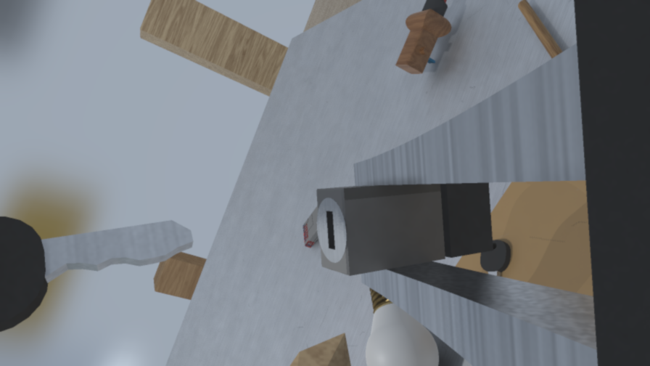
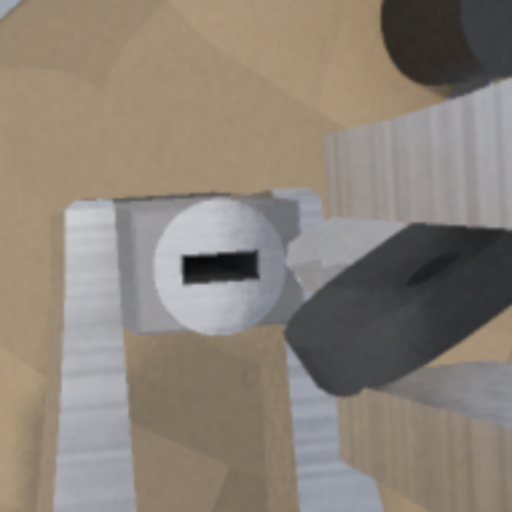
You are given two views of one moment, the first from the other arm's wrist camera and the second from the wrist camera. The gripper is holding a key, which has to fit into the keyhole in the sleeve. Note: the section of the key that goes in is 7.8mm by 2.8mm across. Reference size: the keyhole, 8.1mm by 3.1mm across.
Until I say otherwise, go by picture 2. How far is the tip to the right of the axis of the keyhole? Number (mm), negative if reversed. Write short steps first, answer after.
Tip at [307, 249], keyhole at [220, 267]
Gap along the axis ≈ 28.3 mm
Pushed straight in, it lands at [230, 234]
Its miss has a component of 9.9 px to the right
Scale that way ≈ 9.57 px/mm
Offset = 9.9 / 9.57 = 1.0 mm
=> 1.0
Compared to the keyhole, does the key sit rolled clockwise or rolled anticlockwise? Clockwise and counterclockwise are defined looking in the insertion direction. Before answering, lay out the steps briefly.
Across its tip, its midline runs from [296, 257] to [318, 242]
Matched to the keyhole, that would run from [294, 250] to [321, 249]
So it's rolled about 31° anticlockwise
=> Anticlockwise
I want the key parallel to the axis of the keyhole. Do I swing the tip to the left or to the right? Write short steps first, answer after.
Tip at [307, 249]
30 mm back along its center line: [408, 280]
If it were straight, that would be at [431, 274]
The difference has a component of 22.2 px to the left
At about 13.96 px/mm, that's 22.2 / 13.96 = 1.6 mm
Its back end leans asin(1.6 / 30) = 3° that way, so its tip points to the right
=> Left
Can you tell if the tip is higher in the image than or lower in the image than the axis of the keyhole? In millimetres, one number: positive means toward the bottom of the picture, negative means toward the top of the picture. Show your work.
Tip at [307, 249], keyhole at [220, 267]
Gap along the axis ≈ 28.3 mm
Pushed straight in, it lands at [230, 234]
Its miss has a component of 32.6 px toward the top of the picture
Scale that way ≈ 9.84 px/mm
Offset = 32.6 / 9.84 = 3.3 mm
=> -3.3
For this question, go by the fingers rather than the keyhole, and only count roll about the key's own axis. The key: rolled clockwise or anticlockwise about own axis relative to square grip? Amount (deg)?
31 degrees anticlockwise
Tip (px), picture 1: [191, 238]
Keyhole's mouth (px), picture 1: [330, 230]
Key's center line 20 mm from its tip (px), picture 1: [73, 259]
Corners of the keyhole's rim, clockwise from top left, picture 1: [326, 210], [332, 211], [335, 249], [328, 248]
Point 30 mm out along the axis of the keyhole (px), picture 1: [185, 248]
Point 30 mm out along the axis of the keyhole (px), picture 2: [301, 290]
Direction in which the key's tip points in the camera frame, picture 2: [-0.18, -0.02, 0.98]
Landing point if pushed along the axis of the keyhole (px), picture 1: [323, 223]
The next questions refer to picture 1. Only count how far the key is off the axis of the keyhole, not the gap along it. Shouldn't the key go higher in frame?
No
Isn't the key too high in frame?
Yes
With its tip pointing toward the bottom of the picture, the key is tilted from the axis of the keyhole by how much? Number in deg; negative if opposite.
-3
